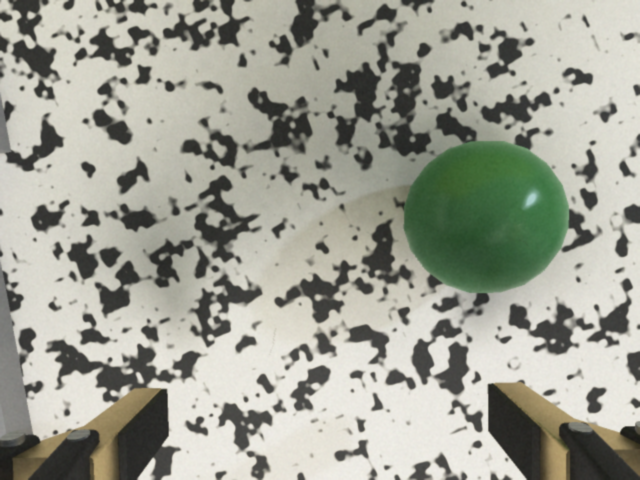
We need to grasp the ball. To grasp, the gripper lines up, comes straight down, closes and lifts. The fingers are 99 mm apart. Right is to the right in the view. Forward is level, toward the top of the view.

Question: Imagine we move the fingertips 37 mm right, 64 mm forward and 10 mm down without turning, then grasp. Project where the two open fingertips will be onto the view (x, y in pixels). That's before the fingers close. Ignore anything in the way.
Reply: (289, 207) and (592, 201)

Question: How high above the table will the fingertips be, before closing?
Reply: 27 mm

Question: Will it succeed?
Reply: Yes.

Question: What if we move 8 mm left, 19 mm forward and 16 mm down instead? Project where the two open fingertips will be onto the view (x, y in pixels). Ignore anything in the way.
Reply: (163, 336) and (446, 331)

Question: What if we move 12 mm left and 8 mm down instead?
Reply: (142, 400) and (441, 395)

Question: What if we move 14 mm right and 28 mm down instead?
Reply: (234, 377) and (495, 373)
